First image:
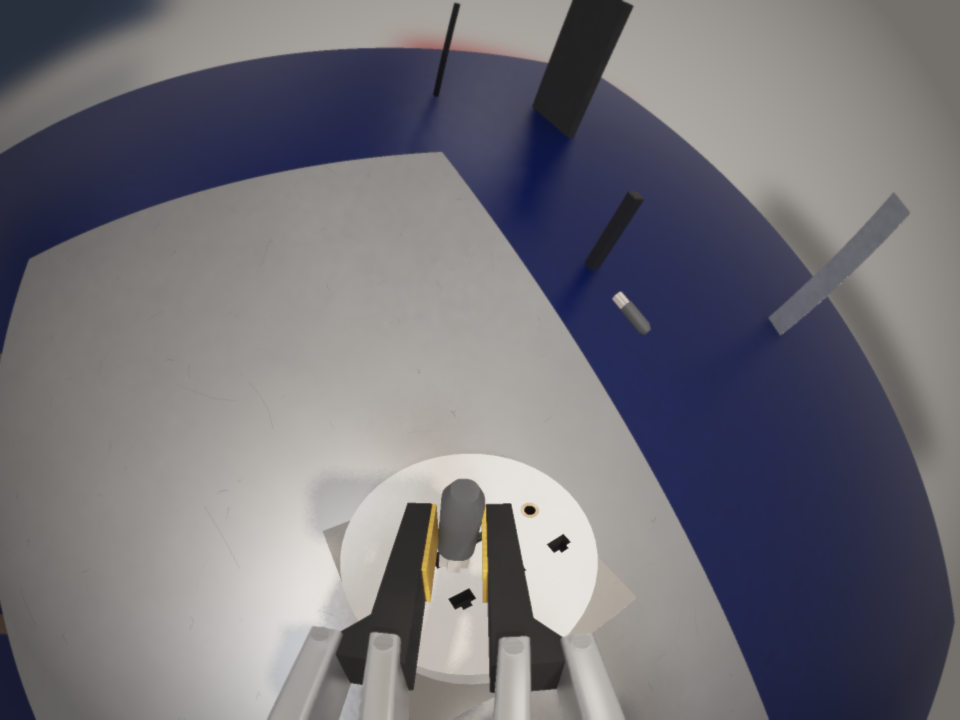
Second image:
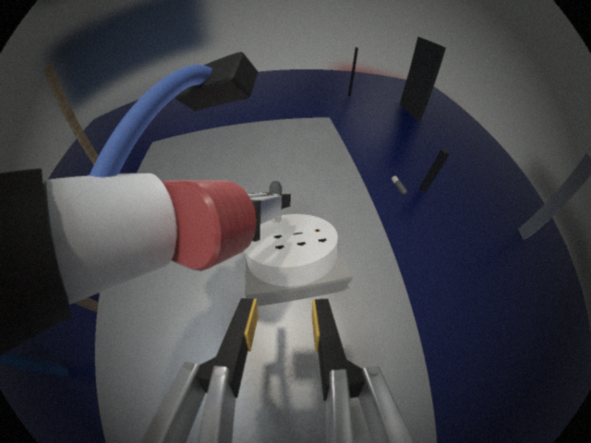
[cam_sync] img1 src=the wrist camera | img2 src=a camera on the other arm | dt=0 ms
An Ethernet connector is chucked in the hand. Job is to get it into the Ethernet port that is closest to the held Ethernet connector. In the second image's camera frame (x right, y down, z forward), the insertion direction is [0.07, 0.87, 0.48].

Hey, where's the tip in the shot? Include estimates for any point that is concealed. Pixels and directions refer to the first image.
(453, 560)
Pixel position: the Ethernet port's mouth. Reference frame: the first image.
(462, 598)
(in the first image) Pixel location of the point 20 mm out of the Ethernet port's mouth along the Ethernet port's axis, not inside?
(460, 583)
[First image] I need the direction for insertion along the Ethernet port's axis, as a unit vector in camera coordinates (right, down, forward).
[0.00, 0.83, 0.56]
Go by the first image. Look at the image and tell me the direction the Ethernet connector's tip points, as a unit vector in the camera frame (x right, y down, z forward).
[-0.12, 0.81, 0.58]
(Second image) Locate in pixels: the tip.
(275, 220)
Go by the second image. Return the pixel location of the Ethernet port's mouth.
(279, 246)
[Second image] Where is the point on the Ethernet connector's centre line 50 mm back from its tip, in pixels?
(275, 183)
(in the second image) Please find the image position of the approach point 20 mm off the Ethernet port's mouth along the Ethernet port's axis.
(278, 234)
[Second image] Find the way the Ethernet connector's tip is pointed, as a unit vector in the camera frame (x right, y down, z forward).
[-0.04, 0.84, 0.54]
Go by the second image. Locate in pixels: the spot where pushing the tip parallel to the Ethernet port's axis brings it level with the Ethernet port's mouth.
(279, 245)
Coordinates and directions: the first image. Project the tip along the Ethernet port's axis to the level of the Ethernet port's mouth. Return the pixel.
(458, 593)
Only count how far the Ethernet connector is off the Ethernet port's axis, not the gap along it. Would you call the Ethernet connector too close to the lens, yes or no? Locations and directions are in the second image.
No
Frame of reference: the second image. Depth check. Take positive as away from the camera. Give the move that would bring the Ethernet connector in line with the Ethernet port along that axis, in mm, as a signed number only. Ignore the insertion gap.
-3
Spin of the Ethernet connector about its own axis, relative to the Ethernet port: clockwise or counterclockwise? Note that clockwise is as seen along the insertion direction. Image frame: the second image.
Clockwise
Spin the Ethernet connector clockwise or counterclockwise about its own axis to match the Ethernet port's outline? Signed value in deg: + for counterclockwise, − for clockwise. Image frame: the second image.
31.1
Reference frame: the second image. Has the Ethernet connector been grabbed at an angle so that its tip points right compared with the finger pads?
No
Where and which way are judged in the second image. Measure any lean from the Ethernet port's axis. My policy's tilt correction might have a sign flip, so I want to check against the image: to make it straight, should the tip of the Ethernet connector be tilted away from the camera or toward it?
The tip should be tilted toward the camera.
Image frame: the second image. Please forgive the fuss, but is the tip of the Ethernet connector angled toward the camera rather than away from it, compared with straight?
No
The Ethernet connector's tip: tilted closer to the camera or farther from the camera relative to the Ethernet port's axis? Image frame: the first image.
Farther
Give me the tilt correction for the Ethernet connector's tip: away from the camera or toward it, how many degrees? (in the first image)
Toward the camera, 2.1°
